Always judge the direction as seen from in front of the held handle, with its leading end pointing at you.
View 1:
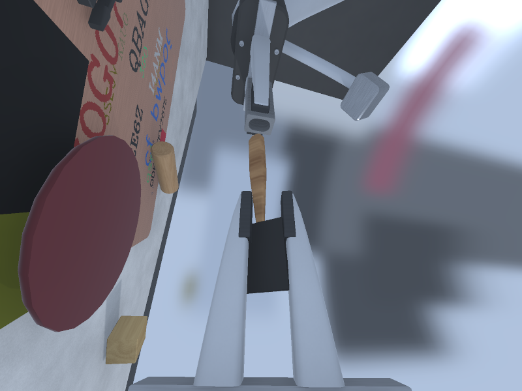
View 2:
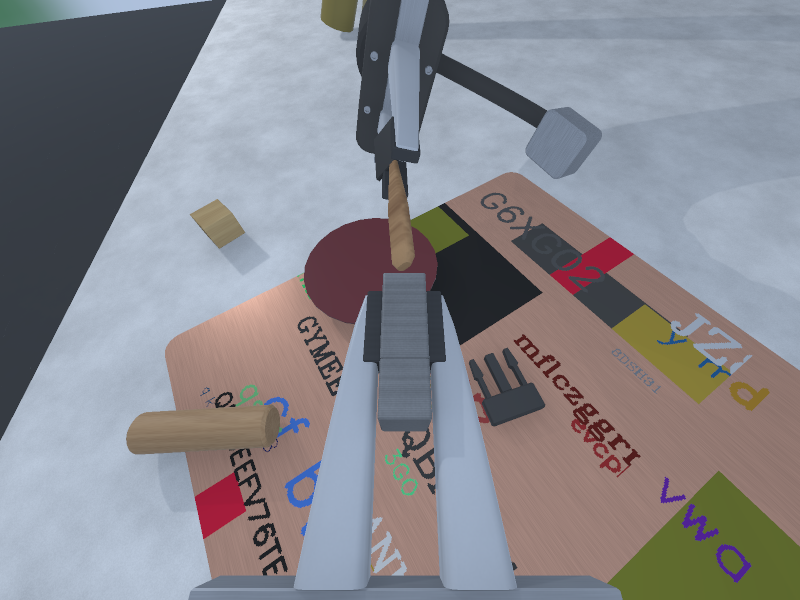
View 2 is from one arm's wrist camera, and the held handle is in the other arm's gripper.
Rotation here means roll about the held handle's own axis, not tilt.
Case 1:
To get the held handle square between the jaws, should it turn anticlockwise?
Yes
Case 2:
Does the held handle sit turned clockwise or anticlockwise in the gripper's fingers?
Clockwise
